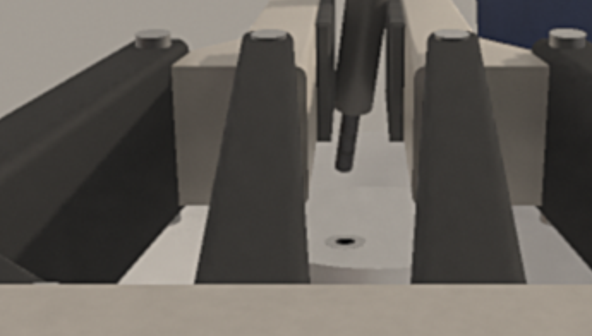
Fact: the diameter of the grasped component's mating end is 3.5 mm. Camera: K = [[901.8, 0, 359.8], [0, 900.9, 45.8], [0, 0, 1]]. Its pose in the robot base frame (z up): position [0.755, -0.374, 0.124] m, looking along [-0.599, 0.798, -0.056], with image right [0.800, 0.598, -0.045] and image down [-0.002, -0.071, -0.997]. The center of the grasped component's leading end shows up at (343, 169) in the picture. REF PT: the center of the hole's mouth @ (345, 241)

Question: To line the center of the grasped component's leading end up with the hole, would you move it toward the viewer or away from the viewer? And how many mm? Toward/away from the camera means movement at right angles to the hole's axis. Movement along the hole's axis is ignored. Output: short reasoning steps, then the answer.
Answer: Tip at (343, 169), hole at (345, 241)
Gap along the axis ≈ 14.1 mm
Pushed straight in, it lands at (343, 242)
Its miss has a component of 0.6 px toward the viewer
Scale that way ≈ 1.82 px/mm
Offset = 0.6 / 1.82 = 0.3 mm
Final answer: 0.3 mm away
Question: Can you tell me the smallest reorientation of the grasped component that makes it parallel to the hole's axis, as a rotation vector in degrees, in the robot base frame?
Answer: [-11, -17, 0]
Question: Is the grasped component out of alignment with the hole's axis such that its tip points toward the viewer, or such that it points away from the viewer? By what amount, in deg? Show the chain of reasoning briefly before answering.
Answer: If it were straight, the grasped component would be seen about 75° from end-on
It's seen about 56° from end-on
Its rear end leans 75 - 56 = 19° toward the viewer, so its tip points away from the viewer
Final answer: 19° away
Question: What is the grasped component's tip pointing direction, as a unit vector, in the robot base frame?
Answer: [-0.36, 0.21, -0.91]
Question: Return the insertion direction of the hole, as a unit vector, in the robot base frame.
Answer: [-0.08, 0.03, -1.00]
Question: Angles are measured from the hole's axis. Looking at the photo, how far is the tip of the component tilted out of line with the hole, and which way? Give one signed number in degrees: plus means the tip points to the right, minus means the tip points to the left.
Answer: -7°
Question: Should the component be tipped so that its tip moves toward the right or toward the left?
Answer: Its tip should move toward the right.
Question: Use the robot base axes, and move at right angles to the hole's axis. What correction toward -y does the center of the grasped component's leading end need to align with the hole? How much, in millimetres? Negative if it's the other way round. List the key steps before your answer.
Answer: Move to the right ≈ 0.4 mm, along [0.79, 0.61, -0.04]
Move away from the viewer ≈ 0.4 mm, along [-0.61, 0.79, 0.08]
y: 0.4 × 0.61 + 0.4 × 0.79 = 0.6 mm
Final answer: -0.6
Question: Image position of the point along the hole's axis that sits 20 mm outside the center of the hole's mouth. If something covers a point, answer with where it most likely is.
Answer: (345, 138)
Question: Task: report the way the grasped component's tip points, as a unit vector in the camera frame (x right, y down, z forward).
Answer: [-0.12, 0.89, 0.44]
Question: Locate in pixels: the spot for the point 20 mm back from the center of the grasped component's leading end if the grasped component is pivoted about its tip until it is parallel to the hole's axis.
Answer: (342, 64)
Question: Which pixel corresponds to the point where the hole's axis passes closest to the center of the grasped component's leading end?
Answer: (345, 169)
